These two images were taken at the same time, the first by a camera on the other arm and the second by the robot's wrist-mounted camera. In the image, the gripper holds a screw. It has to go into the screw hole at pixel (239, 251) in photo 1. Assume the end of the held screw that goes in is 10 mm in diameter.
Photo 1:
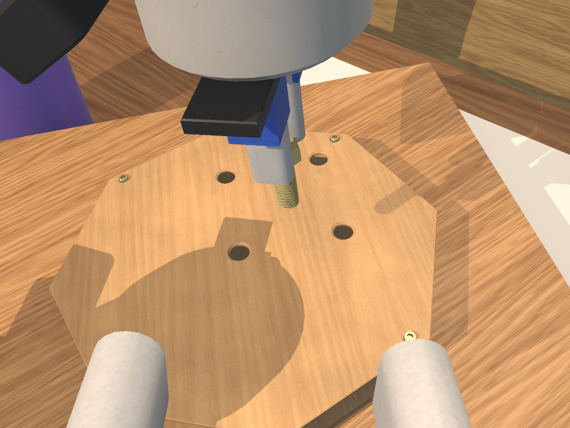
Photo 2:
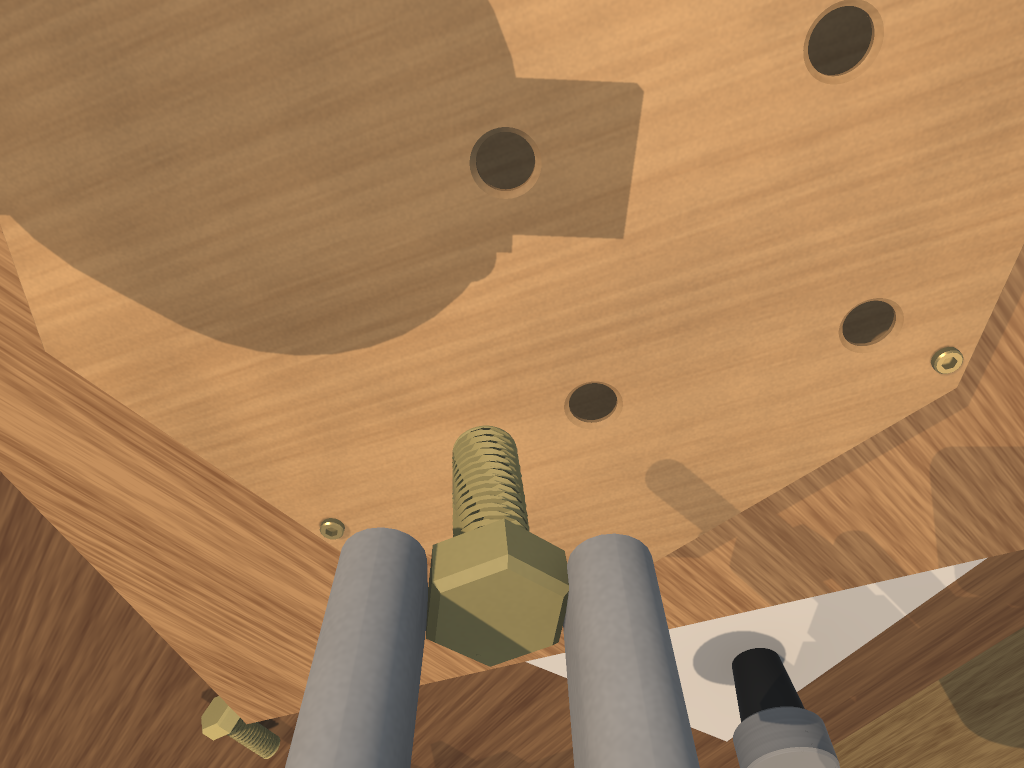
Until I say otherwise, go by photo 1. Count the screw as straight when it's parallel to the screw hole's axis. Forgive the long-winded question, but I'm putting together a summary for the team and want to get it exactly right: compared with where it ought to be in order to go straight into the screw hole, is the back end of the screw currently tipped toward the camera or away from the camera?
Away
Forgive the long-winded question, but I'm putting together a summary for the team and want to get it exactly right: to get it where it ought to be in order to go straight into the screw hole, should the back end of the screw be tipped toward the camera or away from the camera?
Toward
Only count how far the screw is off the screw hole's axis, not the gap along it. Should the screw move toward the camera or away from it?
away
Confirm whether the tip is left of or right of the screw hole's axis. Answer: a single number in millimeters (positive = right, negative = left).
27
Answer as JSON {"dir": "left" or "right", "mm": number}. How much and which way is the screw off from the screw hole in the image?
{"dir": "right", "mm": 27}
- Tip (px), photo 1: [288, 202]
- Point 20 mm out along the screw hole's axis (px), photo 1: [233, 226]
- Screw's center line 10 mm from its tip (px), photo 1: [285, 186]
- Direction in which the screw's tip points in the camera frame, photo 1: [0.12, 0.72, 0.68]
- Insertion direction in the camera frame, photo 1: [0.08, 0.67, 0.74]
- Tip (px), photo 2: [484, 451]
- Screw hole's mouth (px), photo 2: [505, 163]
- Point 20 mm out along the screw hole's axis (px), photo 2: [505, 204]
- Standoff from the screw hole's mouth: 43 mm
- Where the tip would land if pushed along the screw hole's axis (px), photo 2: [490, 314]
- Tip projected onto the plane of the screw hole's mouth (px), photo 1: [295, 260]
